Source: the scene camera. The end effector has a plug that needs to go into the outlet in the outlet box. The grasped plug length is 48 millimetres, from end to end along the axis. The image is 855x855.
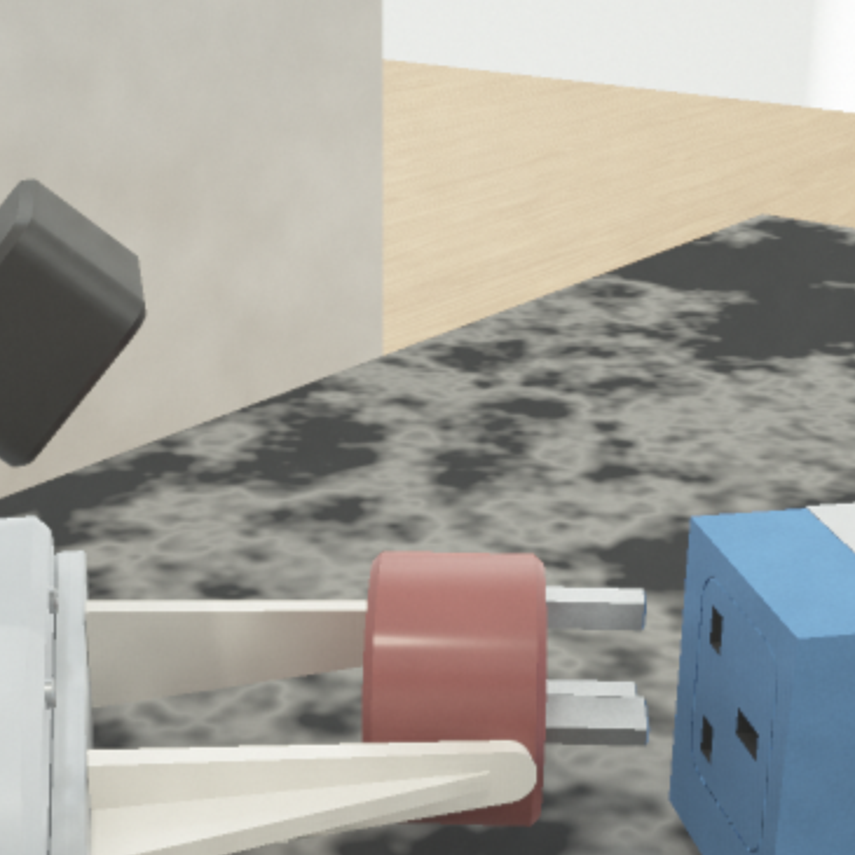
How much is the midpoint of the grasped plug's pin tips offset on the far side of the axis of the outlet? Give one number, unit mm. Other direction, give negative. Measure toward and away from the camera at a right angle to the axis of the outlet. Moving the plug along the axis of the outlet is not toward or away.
8.1
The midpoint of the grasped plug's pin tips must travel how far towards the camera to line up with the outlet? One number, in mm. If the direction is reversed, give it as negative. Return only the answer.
8.1
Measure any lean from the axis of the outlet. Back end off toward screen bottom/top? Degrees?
Toward screen top, 7°
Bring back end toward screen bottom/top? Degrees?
Toward screen bottom, 7°
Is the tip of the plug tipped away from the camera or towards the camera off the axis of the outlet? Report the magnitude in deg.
towards, 12 degrees
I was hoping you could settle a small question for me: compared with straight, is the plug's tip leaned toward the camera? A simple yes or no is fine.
Yes
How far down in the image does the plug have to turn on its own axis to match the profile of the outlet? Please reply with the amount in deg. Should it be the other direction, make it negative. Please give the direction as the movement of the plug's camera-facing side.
-13
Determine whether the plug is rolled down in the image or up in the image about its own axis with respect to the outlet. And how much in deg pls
down, 13 degrees
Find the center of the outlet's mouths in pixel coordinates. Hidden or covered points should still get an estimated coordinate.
[730, 712]
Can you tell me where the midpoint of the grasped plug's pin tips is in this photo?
[644, 692]
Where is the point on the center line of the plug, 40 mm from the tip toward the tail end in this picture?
[418, 687]
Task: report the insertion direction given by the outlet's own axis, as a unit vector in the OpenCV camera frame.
[0.98, -0.06, 0.17]
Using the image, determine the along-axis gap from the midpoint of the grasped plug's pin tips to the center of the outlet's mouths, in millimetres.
12.5 mm
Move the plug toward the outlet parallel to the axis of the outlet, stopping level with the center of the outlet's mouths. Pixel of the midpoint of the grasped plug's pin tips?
[711, 686]
